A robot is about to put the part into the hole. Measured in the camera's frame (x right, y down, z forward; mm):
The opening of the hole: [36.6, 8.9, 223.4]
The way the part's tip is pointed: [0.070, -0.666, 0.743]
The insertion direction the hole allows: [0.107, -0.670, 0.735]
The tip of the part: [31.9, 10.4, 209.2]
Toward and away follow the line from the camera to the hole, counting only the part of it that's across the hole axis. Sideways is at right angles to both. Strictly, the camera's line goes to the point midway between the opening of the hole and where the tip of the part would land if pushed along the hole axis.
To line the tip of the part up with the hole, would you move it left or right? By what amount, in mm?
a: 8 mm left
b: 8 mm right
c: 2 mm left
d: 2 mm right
d

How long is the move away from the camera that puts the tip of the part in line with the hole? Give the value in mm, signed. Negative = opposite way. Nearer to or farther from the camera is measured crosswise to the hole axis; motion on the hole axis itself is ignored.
9

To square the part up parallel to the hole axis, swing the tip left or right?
right
